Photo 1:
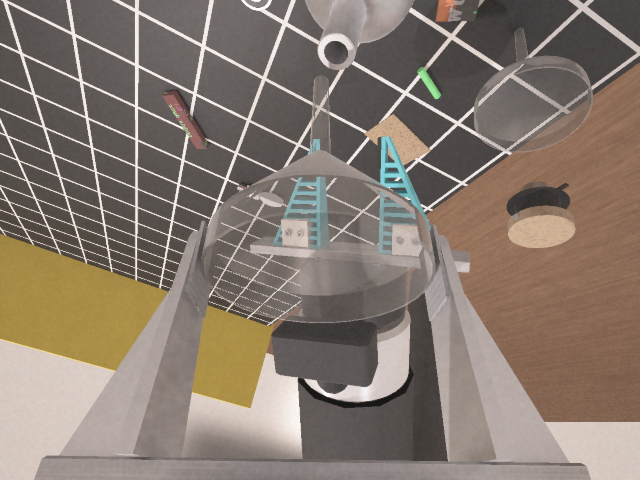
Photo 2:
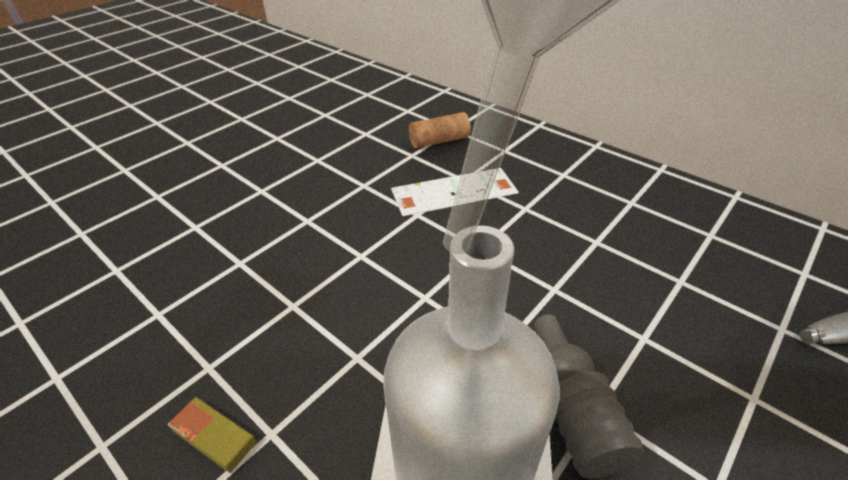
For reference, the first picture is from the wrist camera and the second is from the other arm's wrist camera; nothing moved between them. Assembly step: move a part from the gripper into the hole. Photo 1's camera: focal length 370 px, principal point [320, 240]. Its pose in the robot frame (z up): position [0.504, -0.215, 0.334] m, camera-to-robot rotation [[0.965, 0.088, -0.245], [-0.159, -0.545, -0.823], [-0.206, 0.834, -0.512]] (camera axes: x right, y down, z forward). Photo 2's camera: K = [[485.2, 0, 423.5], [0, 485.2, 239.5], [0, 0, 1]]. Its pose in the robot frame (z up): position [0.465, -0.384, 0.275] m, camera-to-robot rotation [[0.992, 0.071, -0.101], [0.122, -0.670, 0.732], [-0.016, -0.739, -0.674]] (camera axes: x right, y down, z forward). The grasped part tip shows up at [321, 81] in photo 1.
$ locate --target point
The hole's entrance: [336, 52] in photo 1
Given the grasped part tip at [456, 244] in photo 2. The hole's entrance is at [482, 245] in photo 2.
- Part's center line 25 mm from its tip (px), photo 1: [320, 121]
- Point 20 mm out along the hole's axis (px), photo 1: [326, 83]
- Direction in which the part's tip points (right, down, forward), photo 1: [0.01, -0.83, 0.56]
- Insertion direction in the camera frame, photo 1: [0.21, -0.83, 0.51]
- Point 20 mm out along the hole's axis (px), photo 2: [488, 177]
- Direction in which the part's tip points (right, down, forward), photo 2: [-0.18, 0.71, 0.68]
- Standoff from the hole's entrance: 0.7 cm
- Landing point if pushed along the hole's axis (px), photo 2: [455, 266]
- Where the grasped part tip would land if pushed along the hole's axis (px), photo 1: [324, 71]
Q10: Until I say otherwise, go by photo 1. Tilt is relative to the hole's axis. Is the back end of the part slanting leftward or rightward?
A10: It slants rightward.
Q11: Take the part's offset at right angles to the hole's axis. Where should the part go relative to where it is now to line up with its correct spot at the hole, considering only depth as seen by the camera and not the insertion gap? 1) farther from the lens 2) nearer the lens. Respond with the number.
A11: 2
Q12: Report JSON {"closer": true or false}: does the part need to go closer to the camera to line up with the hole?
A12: {"closer": true}
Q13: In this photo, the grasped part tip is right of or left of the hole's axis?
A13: Left
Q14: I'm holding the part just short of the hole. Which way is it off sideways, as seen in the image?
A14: Left.
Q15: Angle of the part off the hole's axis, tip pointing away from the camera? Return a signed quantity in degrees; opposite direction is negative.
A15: +5.2
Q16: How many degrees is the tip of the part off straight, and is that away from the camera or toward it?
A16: 5.2°, away from the camera
